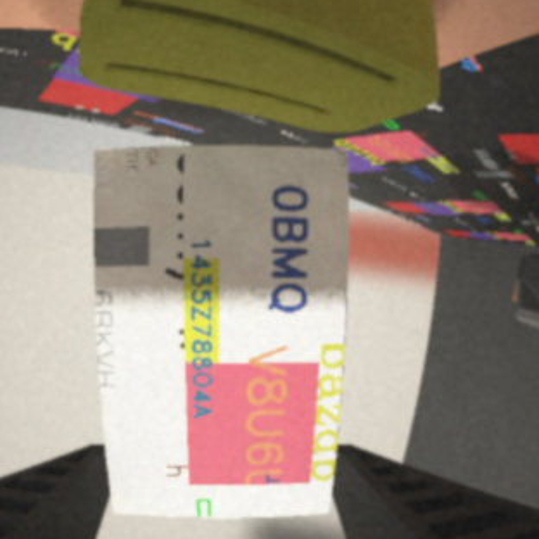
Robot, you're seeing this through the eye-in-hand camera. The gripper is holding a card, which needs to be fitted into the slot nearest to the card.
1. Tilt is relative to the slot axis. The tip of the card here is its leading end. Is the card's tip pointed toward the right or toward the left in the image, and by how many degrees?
Toward the left, 5°

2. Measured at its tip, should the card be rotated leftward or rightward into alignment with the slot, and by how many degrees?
Rightward, 5°

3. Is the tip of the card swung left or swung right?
It's swung left.

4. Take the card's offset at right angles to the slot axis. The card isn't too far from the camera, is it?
No, it isn't.

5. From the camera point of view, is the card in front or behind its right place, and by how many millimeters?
In front, 9.0 mm
